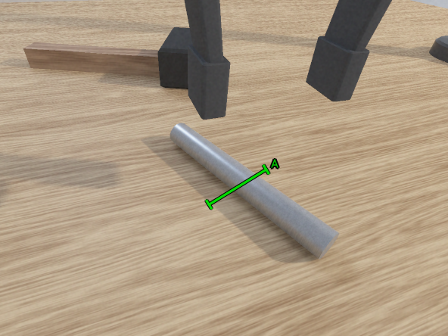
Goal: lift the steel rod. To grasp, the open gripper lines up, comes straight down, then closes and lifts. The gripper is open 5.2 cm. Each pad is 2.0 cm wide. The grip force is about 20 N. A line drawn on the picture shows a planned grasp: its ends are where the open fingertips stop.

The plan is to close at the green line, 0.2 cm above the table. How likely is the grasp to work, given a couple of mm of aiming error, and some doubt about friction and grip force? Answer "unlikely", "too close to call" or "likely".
likely
